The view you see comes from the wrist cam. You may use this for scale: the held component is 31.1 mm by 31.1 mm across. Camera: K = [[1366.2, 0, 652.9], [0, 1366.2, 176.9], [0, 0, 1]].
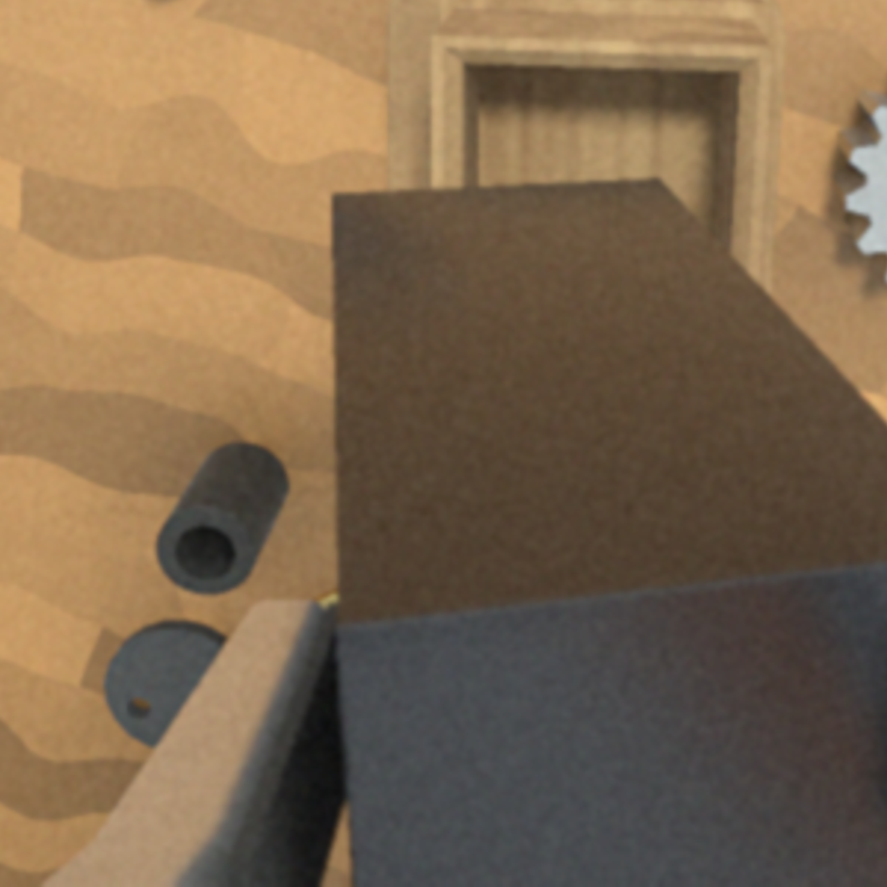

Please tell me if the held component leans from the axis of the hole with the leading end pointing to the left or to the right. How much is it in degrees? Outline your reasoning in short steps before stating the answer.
Leading end at [502, 339]
50 mm back along its center line: [598, 622]
If it were straight, that would be at [442, 629]
The difference has a component of 154.7 px to the right
At about 15.99 px/mm, that's 154.7 / 15.99 = 9.7 mm
Its back end leans asin(9.7 / 50) = 11° that way, so its leading end points to the left
Final answer: Left, 11°
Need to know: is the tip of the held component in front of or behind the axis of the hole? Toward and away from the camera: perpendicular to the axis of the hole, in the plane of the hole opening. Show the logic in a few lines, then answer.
Leading end at [502, 339], hole at [598, 205]
Gap along the axis ≈ 28.2 mm
Pushed straight in, it lands at [520, 252]
Its miss has a component of 55.8 px away from the viewer
Scale that way ≈ 8.19 px/mm
Offset = 55.8 / 8.19 = 6.8 mm
Final answer: Behind
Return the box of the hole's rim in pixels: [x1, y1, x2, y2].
[460, 65, 742, 337]
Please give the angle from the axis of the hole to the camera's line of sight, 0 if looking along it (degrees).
15°
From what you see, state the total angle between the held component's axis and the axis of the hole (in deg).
11°
